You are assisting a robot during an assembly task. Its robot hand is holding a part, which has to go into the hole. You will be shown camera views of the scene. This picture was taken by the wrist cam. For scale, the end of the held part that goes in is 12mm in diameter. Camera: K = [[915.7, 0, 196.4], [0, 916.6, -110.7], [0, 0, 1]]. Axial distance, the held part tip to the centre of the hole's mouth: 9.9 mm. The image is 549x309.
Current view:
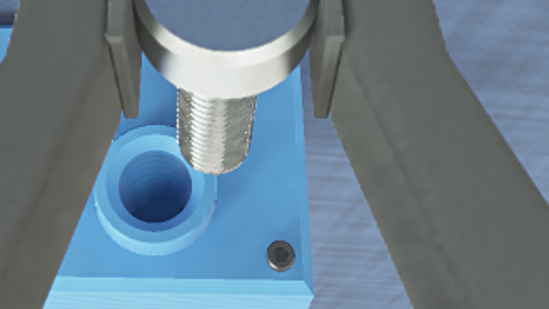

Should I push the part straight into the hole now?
No. Move the part 10 mm left and 3 mm to the near side. Then slide it straight in.
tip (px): [214, 140]
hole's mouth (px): [155, 181]
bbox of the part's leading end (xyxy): [178, 107, 249, 175]
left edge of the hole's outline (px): [117, 181]
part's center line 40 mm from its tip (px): [223, 15]
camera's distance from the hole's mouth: 16.1 cm
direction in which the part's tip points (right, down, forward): [-0.01, 0.61, 0.79]
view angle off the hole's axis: 20°
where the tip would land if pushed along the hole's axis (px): [212, 163]
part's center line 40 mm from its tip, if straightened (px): [224, 18]
